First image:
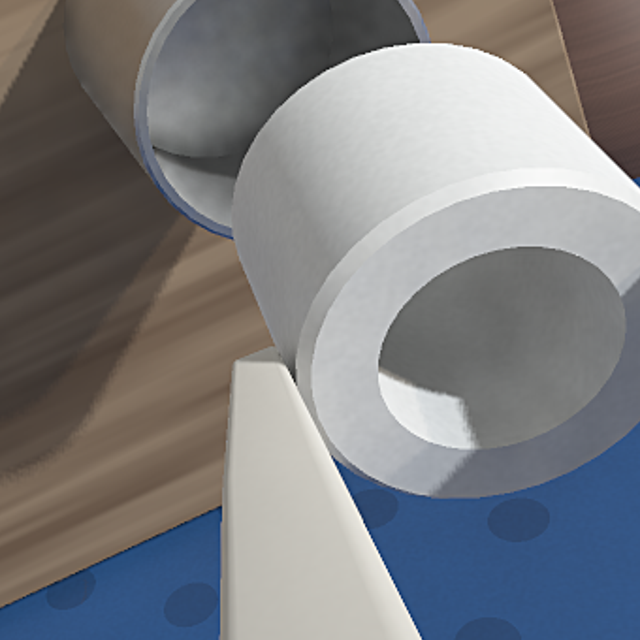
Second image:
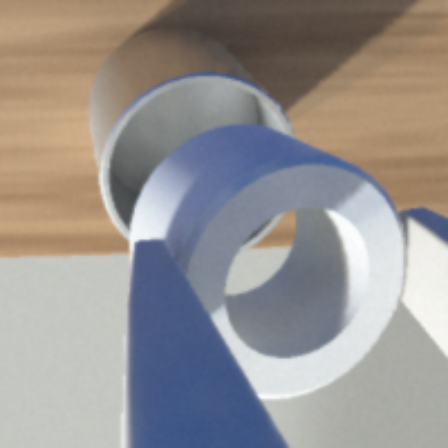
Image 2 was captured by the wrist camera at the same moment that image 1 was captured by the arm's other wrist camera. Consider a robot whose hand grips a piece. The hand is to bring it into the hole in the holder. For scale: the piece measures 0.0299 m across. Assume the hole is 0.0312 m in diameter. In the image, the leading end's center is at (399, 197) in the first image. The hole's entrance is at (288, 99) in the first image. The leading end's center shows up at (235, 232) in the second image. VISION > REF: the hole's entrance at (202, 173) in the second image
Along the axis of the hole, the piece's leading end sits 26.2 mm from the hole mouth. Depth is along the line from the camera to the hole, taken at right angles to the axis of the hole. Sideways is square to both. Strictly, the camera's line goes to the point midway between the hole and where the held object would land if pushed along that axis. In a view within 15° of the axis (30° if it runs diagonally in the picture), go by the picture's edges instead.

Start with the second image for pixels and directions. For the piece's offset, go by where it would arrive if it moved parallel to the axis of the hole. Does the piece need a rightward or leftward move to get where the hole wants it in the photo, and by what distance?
Leftward, 0.6 mm
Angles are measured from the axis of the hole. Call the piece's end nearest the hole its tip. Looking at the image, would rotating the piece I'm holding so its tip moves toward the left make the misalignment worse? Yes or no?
Yes
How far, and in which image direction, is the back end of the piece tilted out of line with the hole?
11° to the right
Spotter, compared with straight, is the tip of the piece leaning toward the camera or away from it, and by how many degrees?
Away from the camera, 3°
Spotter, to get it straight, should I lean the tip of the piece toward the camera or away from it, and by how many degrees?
Toward the camera, 3°
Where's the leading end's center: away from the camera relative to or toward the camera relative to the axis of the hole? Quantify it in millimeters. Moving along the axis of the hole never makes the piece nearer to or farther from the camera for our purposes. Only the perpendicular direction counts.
toward, 1.0 mm
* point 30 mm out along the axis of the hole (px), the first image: (416, 201)
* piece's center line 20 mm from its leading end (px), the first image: (492, 338)
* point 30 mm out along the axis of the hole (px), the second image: (240, 252)
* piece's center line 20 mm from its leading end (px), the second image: (293, 280)
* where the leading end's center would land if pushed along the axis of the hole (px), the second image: (202, 166)
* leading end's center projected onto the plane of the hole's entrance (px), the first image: (291, 109)
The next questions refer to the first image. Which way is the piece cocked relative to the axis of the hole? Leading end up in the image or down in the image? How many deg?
up, 10°
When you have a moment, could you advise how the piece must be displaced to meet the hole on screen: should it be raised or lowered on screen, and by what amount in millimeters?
Raised, 1.1 mm
